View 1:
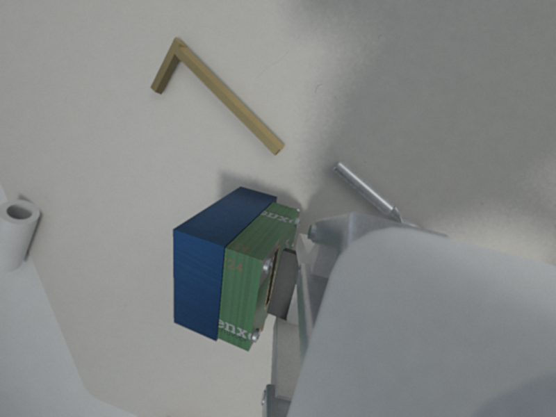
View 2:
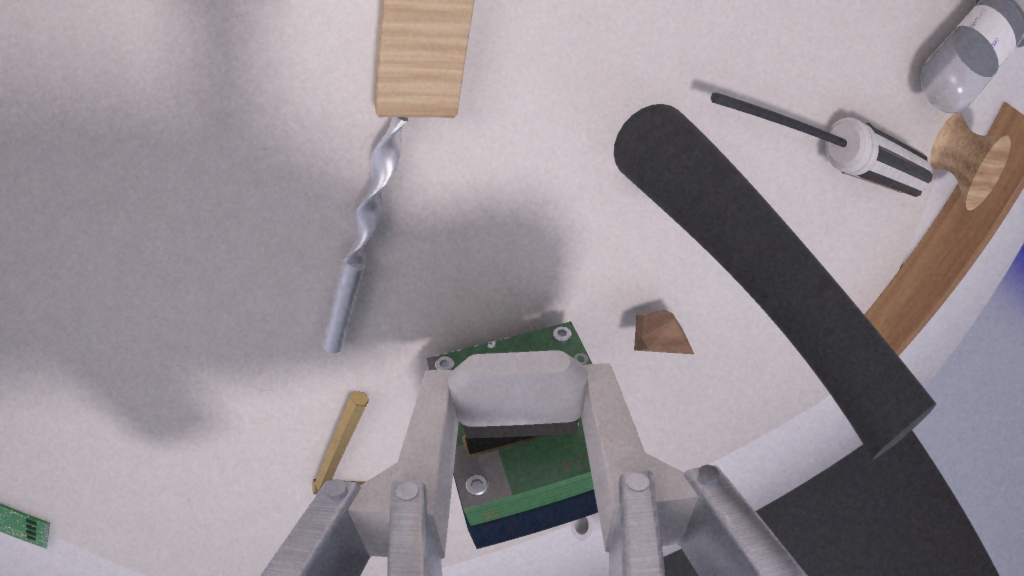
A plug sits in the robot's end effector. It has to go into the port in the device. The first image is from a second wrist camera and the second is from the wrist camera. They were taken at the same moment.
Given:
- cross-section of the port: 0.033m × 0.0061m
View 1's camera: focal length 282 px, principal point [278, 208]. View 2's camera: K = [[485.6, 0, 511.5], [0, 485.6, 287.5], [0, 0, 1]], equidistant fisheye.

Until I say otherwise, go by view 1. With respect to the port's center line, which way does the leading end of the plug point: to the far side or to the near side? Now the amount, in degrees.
0 deg
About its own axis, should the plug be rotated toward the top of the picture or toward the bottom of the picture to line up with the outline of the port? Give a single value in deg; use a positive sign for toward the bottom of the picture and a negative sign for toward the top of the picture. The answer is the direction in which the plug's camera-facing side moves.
15
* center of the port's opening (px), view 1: [271, 278]
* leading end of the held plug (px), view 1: [275, 280]
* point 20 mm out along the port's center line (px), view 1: [311, 292]
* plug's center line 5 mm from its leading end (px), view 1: [285, 283]
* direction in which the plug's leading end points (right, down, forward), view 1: [-0.93, -0.27, 0.25]
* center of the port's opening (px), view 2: [520, 431]
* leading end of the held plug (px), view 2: [521, 428]
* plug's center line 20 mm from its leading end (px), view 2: [518, 392]
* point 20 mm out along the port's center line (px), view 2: [518, 395]
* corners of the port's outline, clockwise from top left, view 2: [464, 437], [569, 408], [576, 424], [469, 454]
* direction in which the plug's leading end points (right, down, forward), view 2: [0.05, 0.71, 0.70]
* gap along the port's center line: 2.2 mm
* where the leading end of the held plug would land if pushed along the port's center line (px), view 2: [521, 432]
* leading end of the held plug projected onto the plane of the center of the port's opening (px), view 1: [271, 278]
